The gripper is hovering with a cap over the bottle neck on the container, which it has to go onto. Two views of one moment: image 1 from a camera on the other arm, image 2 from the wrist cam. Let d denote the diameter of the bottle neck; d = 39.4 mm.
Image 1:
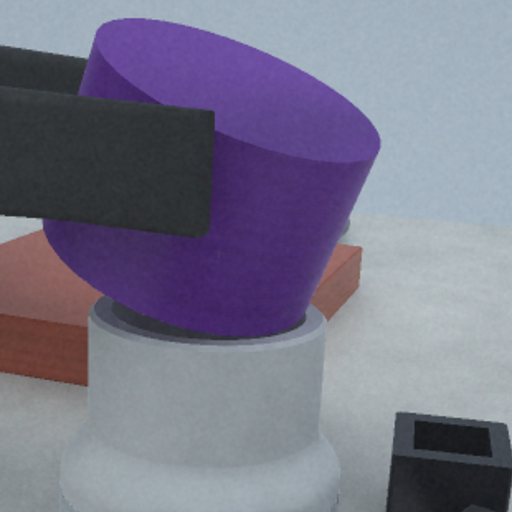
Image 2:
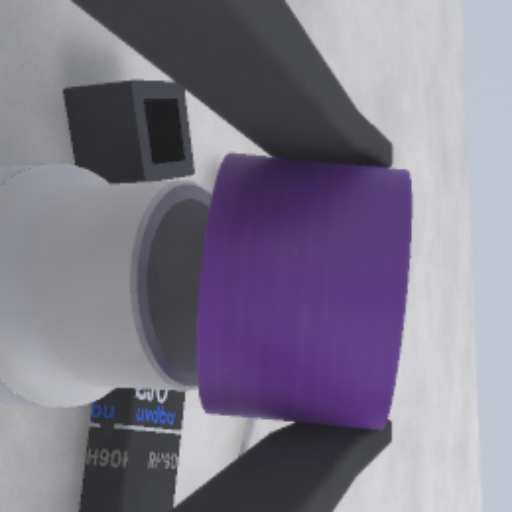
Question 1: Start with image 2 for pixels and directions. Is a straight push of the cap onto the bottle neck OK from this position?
No. Swing the cap's tail end 6 deg up in the image and 21 deg towards the camera, pivoting on its leading end. Move the cap 6.0 mm away from the camera. Then push it straight on.

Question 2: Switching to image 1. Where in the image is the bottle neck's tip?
(210, 310)

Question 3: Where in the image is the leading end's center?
(180, 255)

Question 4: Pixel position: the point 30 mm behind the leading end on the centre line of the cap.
(241, 90)

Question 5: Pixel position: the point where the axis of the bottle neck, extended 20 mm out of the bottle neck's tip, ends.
(215, 190)

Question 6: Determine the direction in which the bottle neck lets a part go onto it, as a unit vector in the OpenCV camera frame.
[-0.08, 0.95, 0.30]

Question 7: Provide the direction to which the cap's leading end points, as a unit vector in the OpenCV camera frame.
[-0.38, 0.80, 0.47]

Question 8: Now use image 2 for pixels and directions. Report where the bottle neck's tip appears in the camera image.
(196, 286)

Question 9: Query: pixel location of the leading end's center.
(220, 284)

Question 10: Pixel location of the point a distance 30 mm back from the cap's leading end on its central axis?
(389, 300)

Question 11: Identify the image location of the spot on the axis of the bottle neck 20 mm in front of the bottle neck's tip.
(293, 285)

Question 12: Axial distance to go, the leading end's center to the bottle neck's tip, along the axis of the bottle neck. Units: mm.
8.5 mm

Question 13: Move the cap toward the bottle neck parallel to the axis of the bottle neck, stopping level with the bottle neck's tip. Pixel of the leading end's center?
(179, 284)

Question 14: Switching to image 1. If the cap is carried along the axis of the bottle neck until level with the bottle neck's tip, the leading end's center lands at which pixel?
(178, 304)

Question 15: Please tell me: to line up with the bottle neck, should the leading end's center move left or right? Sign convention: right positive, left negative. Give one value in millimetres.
5.3

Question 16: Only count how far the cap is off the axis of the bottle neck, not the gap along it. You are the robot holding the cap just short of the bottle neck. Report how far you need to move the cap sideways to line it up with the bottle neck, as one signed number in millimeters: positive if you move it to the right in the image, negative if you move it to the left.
+5.3 mm
